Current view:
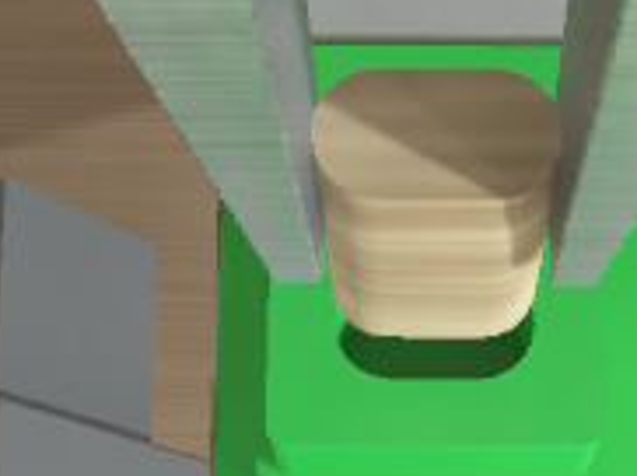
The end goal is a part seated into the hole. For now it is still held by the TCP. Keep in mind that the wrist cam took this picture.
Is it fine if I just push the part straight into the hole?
Yes. It's lined up and straight, so slide it straight in.
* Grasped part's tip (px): [434, 283]
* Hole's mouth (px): [434, 323]
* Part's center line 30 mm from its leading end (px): [437, 155]
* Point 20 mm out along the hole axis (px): [435, 254]
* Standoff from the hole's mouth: 12.0 mm
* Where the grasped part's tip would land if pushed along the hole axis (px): [434, 322]
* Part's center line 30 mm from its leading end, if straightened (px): [435, 155]
